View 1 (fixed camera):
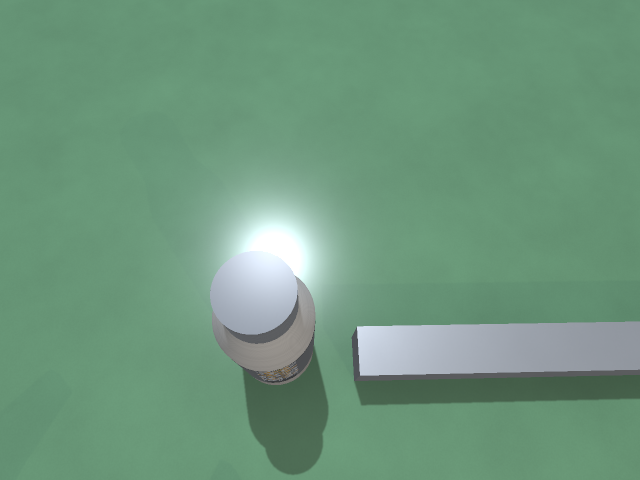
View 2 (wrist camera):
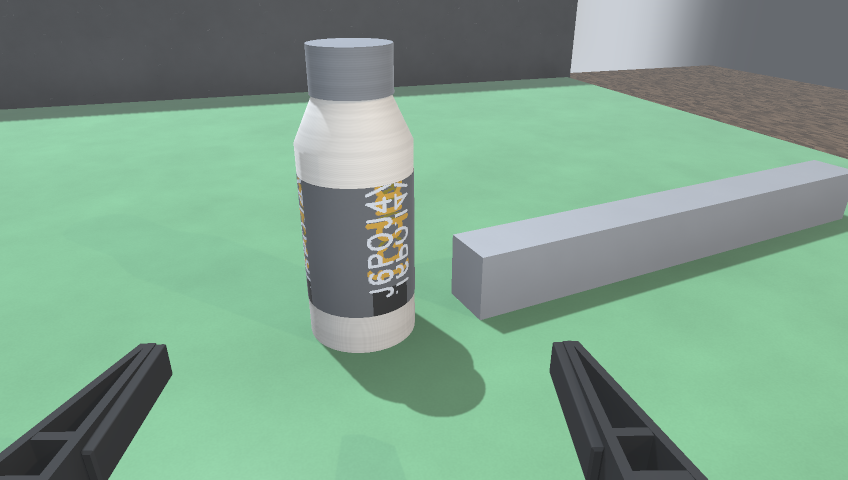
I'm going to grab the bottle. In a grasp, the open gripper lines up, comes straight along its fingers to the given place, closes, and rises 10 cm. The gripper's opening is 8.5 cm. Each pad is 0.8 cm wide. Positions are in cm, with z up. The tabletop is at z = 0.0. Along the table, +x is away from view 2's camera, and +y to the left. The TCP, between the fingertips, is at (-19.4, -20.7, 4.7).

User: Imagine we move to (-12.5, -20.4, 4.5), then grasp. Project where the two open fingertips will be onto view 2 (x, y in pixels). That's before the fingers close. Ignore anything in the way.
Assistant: (244, 237) and (498, 236)

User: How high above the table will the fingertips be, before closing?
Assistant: 4.5 cm

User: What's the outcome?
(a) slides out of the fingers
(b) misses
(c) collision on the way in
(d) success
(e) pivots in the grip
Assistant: a

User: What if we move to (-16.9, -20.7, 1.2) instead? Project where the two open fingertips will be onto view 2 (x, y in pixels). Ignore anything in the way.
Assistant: (227, 404) and (521, 402)

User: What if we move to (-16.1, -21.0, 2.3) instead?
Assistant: (240, 356) and (529, 355)

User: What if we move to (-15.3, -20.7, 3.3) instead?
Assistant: (235, 311) and (518, 309)

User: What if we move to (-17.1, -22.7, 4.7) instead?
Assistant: (283, 303) and (609, 302)
